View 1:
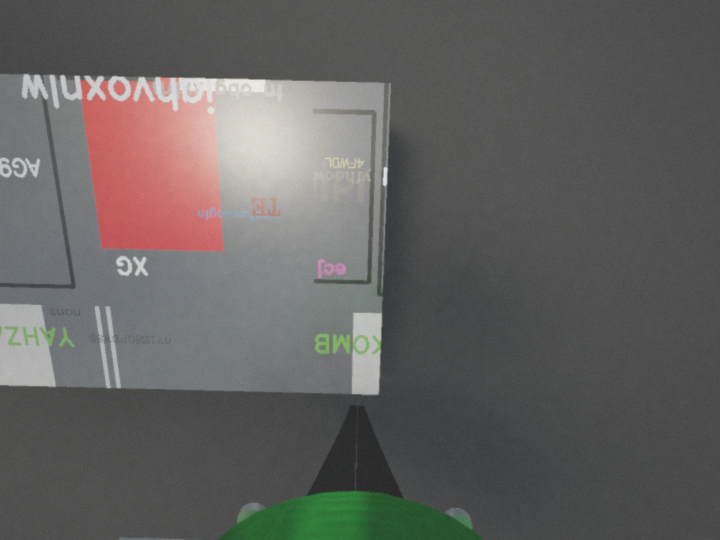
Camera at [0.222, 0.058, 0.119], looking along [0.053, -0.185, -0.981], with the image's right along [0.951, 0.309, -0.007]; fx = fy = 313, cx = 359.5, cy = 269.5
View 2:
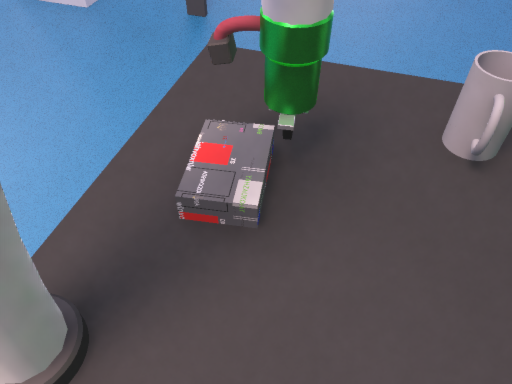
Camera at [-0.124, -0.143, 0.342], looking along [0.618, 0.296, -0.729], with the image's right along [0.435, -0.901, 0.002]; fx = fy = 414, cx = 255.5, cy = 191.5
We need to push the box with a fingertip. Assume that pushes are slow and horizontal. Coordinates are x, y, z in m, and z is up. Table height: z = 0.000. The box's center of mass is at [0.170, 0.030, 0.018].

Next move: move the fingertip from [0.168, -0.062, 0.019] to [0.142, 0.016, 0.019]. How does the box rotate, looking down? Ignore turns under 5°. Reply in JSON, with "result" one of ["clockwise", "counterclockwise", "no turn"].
{"result": "clockwise"}
